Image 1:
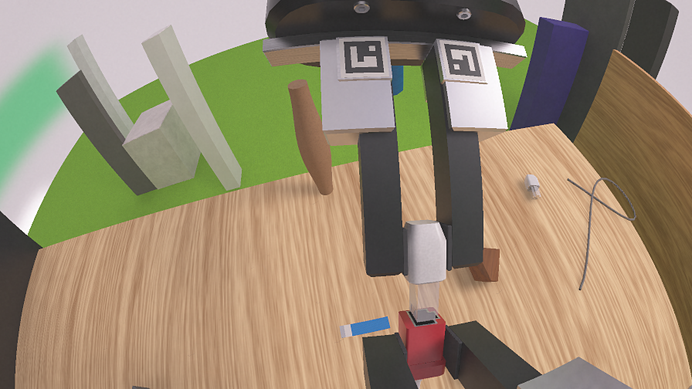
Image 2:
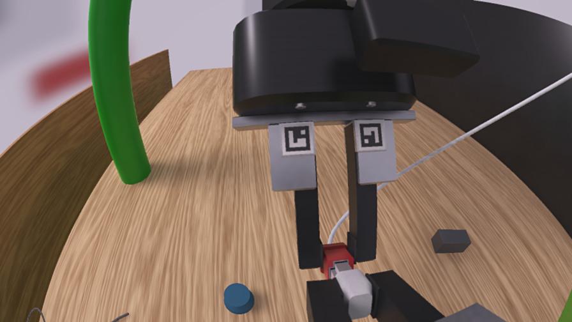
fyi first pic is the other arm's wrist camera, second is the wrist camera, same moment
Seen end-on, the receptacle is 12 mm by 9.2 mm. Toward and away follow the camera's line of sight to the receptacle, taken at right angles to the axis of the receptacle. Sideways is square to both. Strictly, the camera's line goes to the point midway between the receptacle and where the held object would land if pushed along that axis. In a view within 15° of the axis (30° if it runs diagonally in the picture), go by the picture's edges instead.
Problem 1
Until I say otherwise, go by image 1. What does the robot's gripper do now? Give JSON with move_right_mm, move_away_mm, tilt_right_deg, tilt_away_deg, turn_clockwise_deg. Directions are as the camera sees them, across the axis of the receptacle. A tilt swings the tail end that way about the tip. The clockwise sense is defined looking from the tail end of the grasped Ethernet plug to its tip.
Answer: {"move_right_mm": -0.1, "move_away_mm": -0.1, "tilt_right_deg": 0, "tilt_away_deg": 0, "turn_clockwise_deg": 0}
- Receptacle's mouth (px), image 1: (421, 317)
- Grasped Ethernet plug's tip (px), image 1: (421, 314)
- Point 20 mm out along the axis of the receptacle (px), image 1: (422, 265)
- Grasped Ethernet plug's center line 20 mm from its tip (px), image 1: (422, 262)
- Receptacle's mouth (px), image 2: (340, 271)
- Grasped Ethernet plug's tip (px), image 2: (341, 272)
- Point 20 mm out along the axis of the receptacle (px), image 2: (350, 289)
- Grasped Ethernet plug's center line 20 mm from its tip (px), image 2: (351, 290)
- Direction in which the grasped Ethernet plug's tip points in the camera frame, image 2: [0.00, 0.06, 1.00]
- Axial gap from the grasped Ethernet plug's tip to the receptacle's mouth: 1.1 mm
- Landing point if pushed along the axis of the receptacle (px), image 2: (340, 271)
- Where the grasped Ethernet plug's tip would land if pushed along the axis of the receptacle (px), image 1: (421, 317)
